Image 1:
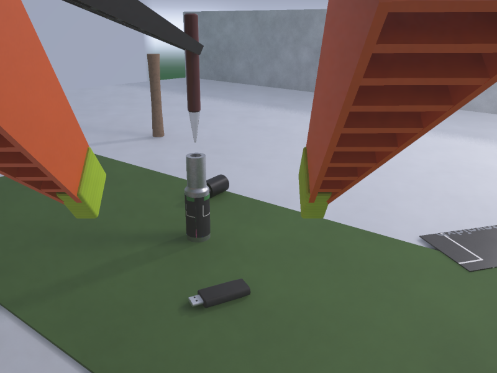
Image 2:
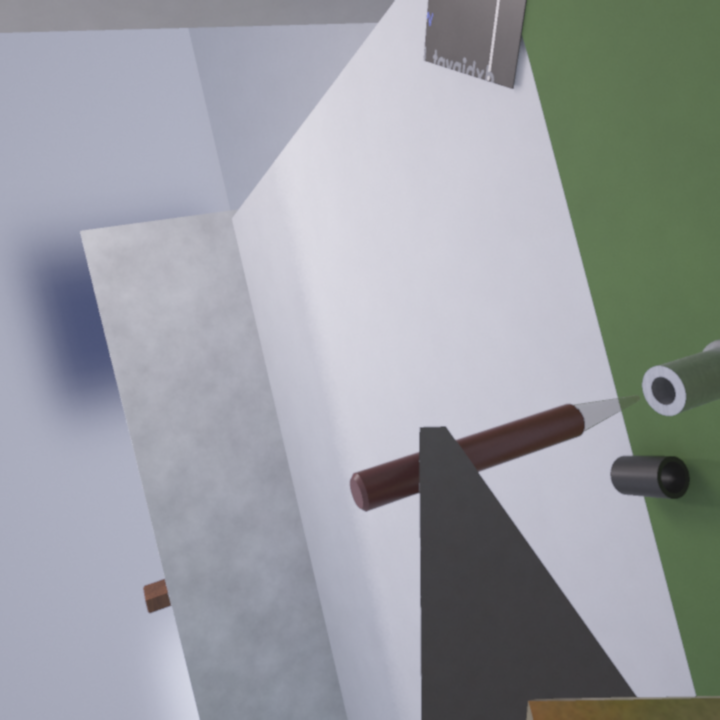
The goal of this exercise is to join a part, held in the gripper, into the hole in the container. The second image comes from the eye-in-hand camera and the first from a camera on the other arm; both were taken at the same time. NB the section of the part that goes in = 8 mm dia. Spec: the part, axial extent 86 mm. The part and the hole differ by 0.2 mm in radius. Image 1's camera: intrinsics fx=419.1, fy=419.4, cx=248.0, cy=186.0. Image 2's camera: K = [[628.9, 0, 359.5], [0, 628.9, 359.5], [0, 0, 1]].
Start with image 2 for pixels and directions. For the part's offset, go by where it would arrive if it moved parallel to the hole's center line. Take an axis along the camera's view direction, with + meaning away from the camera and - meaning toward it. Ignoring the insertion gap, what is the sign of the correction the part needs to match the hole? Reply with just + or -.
+
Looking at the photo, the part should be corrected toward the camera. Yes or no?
No
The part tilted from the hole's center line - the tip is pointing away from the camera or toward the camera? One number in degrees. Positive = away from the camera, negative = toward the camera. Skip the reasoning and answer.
-0.6
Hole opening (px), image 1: (195, 155)
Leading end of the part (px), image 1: (195, 142)
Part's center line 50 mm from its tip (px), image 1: (192, 70)
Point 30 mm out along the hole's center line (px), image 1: (194, 114)
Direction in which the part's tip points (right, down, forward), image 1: [-0.01, 0.94, 0.34]
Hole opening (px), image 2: (663, 390)
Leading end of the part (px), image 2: (637, 398)
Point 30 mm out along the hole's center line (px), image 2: (581, 417)
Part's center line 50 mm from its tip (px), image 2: (487, 448)
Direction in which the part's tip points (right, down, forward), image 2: [0.90, -0.23, 0.36]
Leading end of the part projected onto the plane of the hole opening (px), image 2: (664, 389)
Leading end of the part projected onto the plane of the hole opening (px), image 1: (195, 155)
